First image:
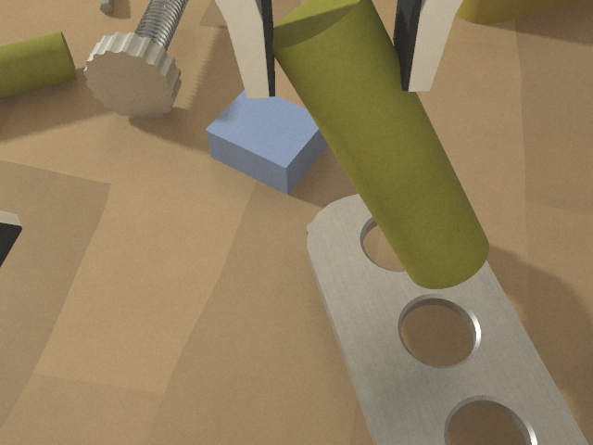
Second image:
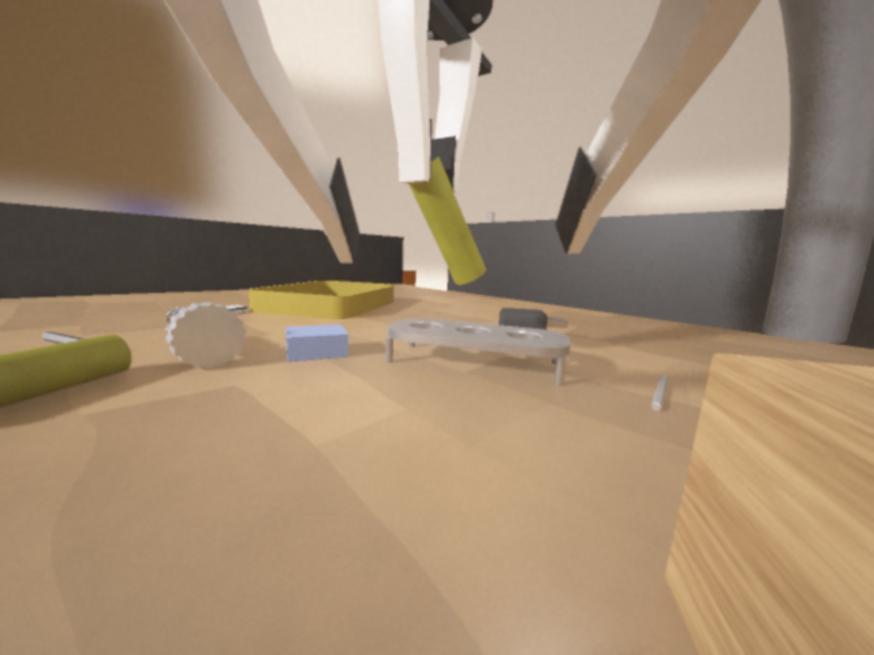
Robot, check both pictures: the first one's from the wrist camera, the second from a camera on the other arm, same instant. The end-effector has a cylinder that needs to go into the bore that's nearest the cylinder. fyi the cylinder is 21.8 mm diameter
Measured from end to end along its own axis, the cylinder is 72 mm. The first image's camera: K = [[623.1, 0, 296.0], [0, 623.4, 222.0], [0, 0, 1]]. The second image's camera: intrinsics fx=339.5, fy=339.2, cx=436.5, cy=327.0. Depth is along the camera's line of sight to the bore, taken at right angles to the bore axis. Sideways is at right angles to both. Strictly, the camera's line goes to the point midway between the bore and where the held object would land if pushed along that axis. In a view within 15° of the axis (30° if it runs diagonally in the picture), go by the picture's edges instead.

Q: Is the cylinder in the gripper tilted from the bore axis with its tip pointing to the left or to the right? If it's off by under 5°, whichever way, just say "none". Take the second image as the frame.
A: right
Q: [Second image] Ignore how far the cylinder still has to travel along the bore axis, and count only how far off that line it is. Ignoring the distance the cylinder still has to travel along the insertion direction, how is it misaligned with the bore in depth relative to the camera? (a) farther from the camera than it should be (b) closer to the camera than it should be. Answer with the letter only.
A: b
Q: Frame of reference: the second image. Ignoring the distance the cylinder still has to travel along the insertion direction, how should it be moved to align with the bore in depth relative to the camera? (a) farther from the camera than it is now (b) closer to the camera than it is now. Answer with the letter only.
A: a
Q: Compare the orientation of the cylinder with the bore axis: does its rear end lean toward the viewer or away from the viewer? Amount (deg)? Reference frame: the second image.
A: toward, 20°
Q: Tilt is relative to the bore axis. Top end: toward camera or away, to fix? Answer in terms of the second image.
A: away
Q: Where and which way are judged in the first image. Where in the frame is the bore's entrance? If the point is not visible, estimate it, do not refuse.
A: (439, 329)
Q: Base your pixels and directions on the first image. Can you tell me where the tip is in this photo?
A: (447, 256)
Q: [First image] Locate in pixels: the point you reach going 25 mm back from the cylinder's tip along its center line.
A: (408, 186)
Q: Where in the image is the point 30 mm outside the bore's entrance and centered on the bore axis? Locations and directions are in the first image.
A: (456, 278)
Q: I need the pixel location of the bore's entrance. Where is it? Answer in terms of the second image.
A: (472, 329)
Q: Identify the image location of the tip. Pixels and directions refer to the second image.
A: (470, 275)
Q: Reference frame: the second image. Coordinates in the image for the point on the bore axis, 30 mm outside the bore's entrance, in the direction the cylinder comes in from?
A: (475, 285)
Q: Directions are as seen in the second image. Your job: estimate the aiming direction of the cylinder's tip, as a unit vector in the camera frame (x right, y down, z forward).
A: [0.43, 0.79, 0.43]
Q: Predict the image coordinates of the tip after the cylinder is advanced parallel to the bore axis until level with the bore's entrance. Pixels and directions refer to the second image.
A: (466, 329)
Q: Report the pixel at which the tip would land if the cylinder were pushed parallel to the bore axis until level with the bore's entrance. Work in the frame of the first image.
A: (427, 321)
